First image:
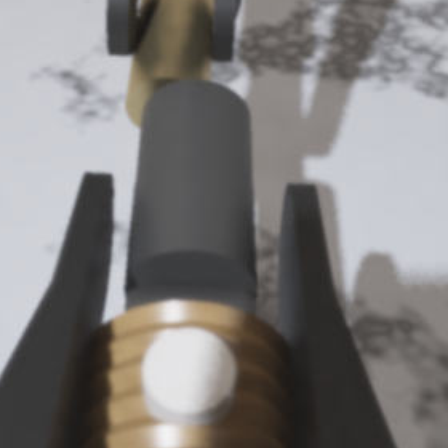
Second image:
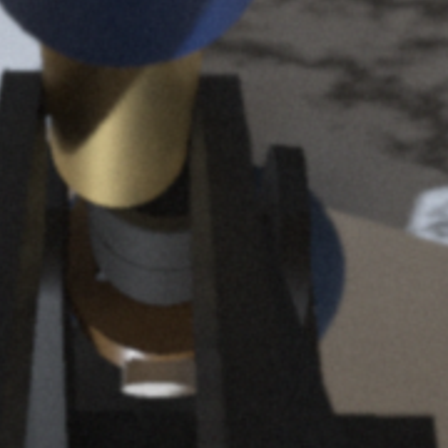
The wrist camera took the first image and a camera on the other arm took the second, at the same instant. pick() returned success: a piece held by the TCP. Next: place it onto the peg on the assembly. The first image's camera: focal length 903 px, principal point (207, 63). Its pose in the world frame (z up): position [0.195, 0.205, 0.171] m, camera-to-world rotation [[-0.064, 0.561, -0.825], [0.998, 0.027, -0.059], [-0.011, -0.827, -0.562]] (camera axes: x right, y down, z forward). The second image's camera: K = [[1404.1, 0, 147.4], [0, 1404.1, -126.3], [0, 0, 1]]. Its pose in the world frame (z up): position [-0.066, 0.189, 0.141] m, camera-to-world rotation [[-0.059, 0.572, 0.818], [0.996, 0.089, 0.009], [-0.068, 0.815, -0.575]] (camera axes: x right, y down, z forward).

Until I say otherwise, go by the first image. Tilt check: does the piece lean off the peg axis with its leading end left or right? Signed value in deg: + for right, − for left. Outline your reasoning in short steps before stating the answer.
Leading end at (196, 118)
50 mm back along its center line: (187, 394)
If it were straight, that would be at (178, 398)
The difference has a component of 8.5 px right
At about 7.85 px/mm, that's 8.5 / 7.85 = 1.1 mm
Its back end leans asin(1.1 / 50) = 1° that way, so its leading end points left
Answer: -1
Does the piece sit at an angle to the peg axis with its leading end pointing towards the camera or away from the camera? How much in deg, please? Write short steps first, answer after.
Leading end at (196, 118)
50 mm back along its center line: (187, 394)
If it were straight, that would be at (178, 398)
The difference has a component of 4.0 px towards the camera
At about 3.91 px/mm, that's 4.0 / 3.91 = 1.0 mm
Its back end leans asin(1.0 / 50) = 1° that way, so its leading end points away from the camera
Answer: 1° away
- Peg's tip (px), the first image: (166, 108)
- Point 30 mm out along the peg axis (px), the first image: (152, 252)
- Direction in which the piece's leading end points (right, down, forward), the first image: [0.01, -0.65, 0.76]
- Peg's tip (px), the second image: (119, 139)
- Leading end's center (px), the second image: (166, 148)
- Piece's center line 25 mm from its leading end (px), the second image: (163, 210)
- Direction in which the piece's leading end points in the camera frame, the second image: [0.00, -0.48, -0.88]
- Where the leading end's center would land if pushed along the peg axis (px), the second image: (167, 141)
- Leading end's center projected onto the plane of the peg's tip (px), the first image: (196, 109)
